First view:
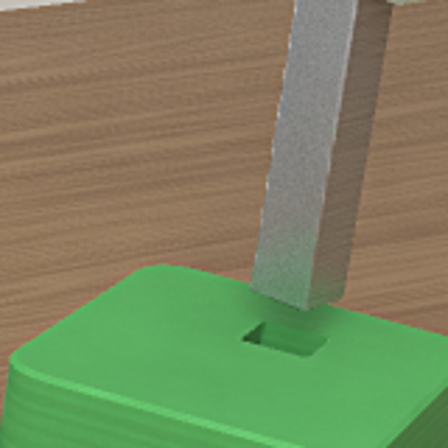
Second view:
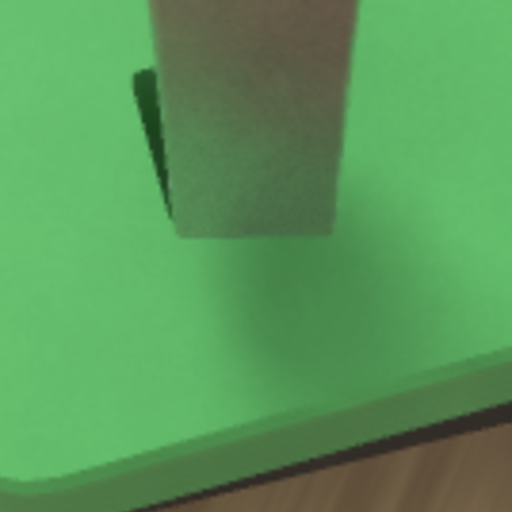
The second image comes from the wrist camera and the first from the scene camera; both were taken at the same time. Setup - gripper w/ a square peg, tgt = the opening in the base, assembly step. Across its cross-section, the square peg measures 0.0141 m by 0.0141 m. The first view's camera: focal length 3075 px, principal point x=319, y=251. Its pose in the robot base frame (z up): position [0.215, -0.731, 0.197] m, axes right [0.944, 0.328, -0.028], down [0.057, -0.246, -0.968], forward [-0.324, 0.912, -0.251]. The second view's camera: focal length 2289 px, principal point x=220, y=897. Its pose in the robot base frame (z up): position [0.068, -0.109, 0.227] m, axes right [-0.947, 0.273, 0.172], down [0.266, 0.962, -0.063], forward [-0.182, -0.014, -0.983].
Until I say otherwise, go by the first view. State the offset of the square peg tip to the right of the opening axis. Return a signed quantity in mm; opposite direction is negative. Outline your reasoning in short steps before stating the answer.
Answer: Tip at x=296, y=294, opening at x=285, y=339
Gap along the axis ≈ 7.6 mm
Pushed straight in, it lands at x=290, y=330
Its miss has a component of 3.3 px right
Scale that way ≈ 4.99 px/mm
Offset = 3.3 / 4.99 = 0.7 mm
Answer: +0.7
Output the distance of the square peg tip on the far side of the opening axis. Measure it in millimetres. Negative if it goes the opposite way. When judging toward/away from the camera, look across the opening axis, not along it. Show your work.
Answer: The first view: tip at x=296, y=294, opening at x=285, y=339
The second view: tip at x=253, y=157, opening at x=225, y=128
Let g be the gap along the axis, d the offset away from the first view's camera, and s the offset to the right in the first view
s ≈ 0.7 mm
In the first view it looks 9.2 mm out along the axis: 0.94 g + 0.34 d = 9.2
In the second view it looks -2.6 mm out along the axis: 0.33 g - 0.82 d - 0.48 s = -2.6
Solving: g = 7.7 mm, d = 5.8 mm
Answer: +5.8
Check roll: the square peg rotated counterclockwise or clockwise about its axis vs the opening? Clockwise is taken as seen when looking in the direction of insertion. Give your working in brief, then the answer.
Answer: Across its tip, its midline runs from x=268, y=283 to x=325, y=305
Matched to the opening, that would run from x=263, y=285 to x=329, y=303
So it's rolled about 15° clockwise
Answer: clockwise
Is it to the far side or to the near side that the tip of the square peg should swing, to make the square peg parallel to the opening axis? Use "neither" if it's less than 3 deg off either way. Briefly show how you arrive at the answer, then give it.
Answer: If it were straight, the square peg would be seen about 71° from end-on
It's seen about 71° from end-on
Its tail end leans 71 - 71 = 0°
Answer: neither
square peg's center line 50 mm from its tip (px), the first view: x=335, y=55
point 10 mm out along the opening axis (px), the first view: x=293, y=292
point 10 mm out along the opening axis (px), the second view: x=224, y=88
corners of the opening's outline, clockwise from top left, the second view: x=128, y=74, x=280, y=29, x=323, y=182, x=171, y=226
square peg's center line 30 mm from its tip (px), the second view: x=253, y=24
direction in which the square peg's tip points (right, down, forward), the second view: [0.02, 0.01, 1.00]
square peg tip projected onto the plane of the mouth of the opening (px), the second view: x=254, y=185
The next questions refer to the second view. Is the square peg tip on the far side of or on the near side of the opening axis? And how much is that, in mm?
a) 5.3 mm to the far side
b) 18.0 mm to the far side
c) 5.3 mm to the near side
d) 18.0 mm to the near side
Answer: c
